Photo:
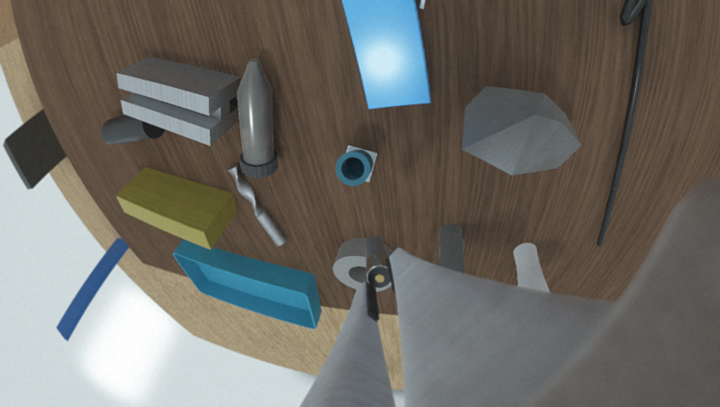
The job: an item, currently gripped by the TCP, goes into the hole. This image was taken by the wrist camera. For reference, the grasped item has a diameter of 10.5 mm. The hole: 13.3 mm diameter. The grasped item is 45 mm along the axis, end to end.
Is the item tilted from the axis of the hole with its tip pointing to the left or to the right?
left

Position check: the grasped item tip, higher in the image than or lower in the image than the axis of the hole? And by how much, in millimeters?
39 mm lower

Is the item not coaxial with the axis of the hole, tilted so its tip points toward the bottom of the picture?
yes
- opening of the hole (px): (352, 168)
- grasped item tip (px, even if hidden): (374, 244)
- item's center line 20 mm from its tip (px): (376, 257)
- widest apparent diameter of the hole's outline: 23 px
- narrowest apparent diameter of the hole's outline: 23 px
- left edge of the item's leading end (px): (365, 244)
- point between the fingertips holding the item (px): (380, 271)
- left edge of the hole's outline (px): (341, 168)
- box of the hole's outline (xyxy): [341, 157, 364, 180]
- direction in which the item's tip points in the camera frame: [0.00, -0.16, 0.99]
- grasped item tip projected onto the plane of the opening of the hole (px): (375, 235)
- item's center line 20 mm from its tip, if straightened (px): (372, 259)
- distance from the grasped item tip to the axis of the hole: 42 mm
